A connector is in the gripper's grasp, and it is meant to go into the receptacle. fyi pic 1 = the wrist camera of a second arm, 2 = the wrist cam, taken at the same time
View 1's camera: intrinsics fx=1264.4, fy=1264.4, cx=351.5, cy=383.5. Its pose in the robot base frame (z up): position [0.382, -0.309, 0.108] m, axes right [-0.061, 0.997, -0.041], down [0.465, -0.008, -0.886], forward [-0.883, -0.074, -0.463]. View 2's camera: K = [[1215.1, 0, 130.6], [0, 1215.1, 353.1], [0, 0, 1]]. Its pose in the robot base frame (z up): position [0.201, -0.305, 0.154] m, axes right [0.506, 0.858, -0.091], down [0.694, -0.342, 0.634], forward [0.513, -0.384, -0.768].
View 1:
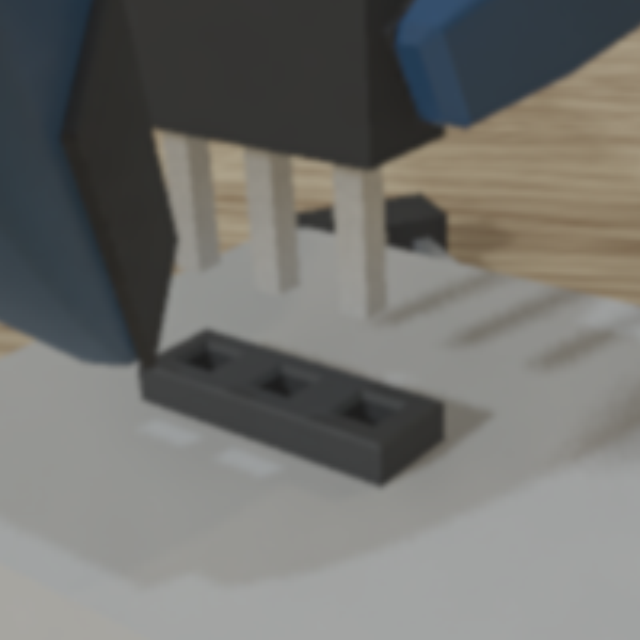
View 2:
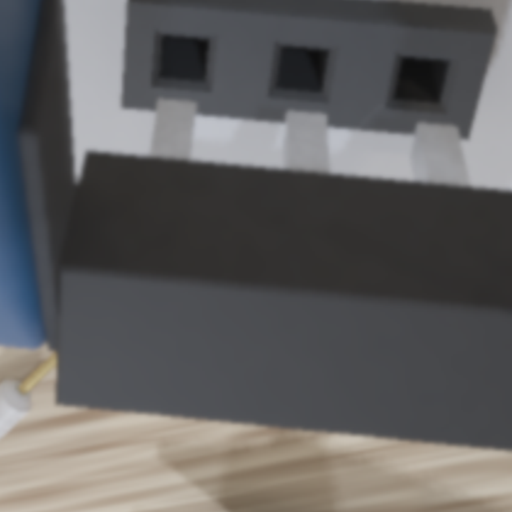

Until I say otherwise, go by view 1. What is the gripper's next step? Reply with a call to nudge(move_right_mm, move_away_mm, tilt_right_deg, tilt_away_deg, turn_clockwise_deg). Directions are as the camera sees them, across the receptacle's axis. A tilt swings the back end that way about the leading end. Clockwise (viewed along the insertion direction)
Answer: nudge(0.0, 0.0, 0, 0, 0)
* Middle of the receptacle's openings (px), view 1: (284, 380)
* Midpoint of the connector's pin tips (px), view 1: (277, 286)
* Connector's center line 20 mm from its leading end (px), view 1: (264, 110)
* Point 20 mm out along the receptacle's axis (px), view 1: (272, 217)
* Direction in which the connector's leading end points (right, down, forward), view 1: [0.04, 0.89, 0.46]
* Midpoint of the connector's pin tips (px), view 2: (304, 129)
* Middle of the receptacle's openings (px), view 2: (302, 72)
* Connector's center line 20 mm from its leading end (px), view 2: (308, 251)
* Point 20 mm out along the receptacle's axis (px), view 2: (306, 176)
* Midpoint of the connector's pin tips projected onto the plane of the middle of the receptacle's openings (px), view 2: (301, 72)
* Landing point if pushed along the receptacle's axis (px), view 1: (284, 380)
